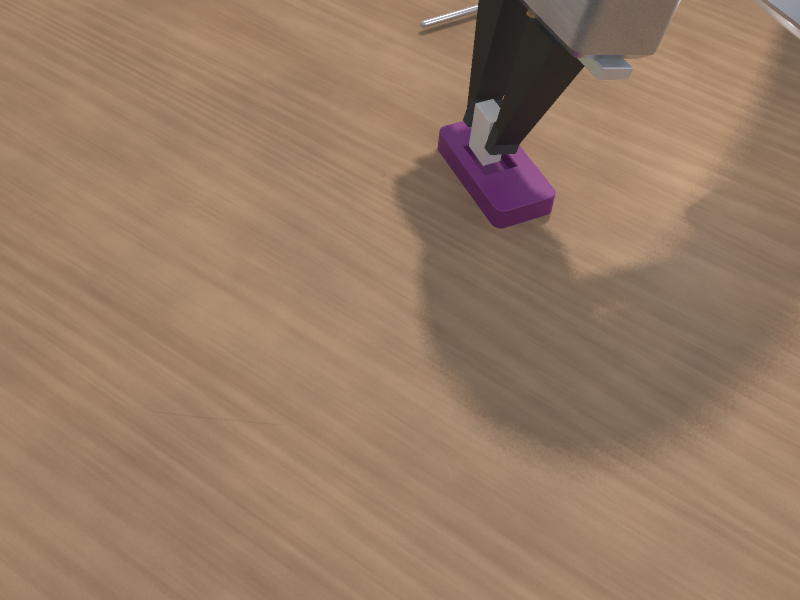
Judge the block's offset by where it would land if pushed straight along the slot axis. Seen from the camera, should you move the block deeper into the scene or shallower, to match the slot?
Deeper

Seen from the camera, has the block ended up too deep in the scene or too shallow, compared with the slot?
Too shallow

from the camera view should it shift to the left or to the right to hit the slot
to the right

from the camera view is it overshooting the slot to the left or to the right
to the left
